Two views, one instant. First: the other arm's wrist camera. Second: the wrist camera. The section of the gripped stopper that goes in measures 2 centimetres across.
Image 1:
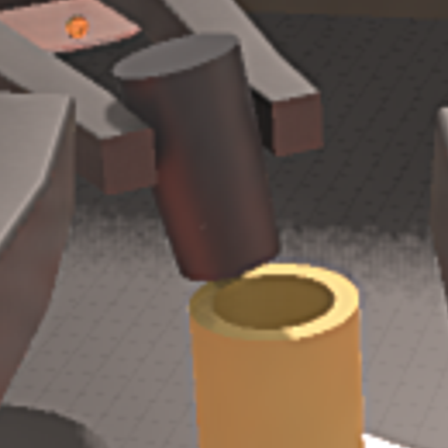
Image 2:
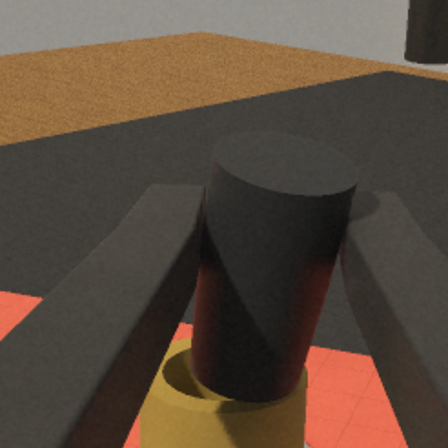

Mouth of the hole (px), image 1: [273, 301]
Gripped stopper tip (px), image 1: [230, 258]
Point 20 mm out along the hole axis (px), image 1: [267, 189]
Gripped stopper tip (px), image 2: [245, 367]
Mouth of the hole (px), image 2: [223, 370]
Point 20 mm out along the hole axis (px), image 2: [226, 259]
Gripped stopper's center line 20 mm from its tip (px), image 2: [266, 259]
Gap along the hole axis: 5.1 mm
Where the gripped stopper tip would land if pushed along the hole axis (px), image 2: [244, 396]
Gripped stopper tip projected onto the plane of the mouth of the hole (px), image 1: [232, 286]
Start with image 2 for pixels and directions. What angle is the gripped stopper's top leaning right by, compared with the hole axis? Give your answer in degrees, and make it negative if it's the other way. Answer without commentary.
8
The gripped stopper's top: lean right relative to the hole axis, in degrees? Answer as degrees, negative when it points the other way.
8
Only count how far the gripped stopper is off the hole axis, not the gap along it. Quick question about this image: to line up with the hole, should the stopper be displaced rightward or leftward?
It should be displaced leftward.
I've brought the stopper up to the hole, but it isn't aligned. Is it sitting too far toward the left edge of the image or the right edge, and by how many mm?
The right edge, 3.5 mm
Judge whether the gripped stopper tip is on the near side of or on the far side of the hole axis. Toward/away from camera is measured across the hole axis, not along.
Near side
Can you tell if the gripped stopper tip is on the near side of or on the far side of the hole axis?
Near side
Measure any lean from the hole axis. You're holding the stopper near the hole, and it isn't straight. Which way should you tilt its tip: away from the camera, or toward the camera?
toward
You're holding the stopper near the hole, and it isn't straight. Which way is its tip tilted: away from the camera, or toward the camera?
away
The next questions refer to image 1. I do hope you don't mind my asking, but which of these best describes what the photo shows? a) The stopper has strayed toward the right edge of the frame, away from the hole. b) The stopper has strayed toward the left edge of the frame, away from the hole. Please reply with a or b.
b
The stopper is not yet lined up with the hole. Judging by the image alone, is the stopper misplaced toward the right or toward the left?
Toward the left
